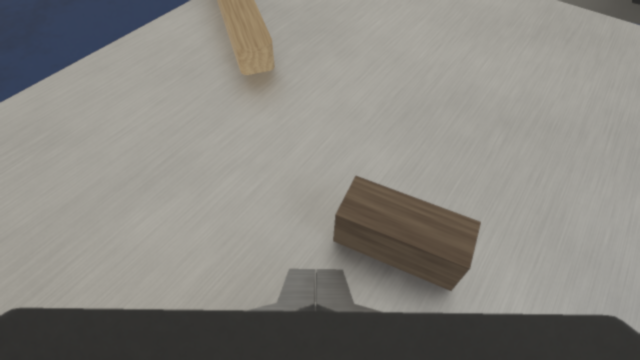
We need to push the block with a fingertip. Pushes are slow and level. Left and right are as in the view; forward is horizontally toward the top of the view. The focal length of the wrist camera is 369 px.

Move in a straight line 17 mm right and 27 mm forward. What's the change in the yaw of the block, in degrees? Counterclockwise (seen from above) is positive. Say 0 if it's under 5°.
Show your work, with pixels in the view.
The push goes from (315, 287) to (358, 221).
In the view, it goes mostly up.
The center of mass is at (402, 232).
The push's line passes left of the center of mass.
Pushing up, left of the center of mass, turns it clockwise.
Answer: -27
